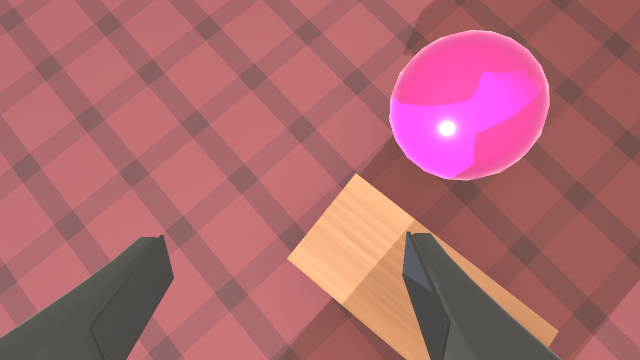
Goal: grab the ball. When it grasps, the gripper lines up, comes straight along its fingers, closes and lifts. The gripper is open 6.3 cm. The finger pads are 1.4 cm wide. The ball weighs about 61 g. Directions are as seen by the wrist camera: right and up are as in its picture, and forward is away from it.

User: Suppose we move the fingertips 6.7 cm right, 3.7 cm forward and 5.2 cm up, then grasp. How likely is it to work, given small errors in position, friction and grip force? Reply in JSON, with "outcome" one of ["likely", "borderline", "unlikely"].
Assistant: {"outcome": "likely"}

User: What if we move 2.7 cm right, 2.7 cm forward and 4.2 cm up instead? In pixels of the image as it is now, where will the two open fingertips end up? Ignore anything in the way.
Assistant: [282, 118] and [463, 114]
